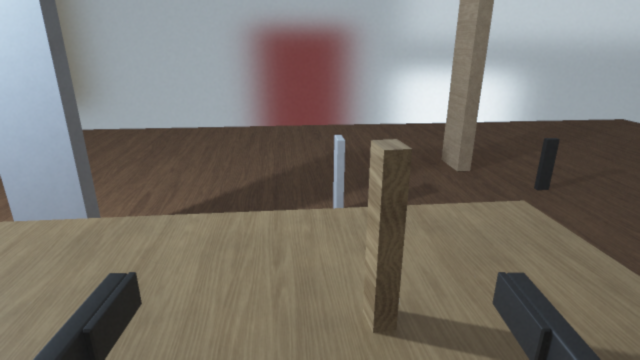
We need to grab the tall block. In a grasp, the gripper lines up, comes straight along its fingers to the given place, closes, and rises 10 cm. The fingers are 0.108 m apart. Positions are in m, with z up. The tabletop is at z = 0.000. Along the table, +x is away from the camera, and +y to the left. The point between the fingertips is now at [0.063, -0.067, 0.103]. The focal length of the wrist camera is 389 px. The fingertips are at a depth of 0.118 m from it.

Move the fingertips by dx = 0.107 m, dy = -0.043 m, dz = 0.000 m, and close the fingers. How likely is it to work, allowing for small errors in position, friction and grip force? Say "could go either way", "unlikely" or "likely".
likely

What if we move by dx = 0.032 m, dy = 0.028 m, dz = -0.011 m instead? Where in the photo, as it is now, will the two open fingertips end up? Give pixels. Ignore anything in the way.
[107, 261] and [383, 261]

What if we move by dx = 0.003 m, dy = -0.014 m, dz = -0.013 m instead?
[194, 315] and [527, 315]

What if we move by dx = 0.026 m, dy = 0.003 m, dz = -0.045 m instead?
[176, 343] and [442, 343]

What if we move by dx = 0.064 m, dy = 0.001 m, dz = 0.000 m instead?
[197, 204] and [433, 204]
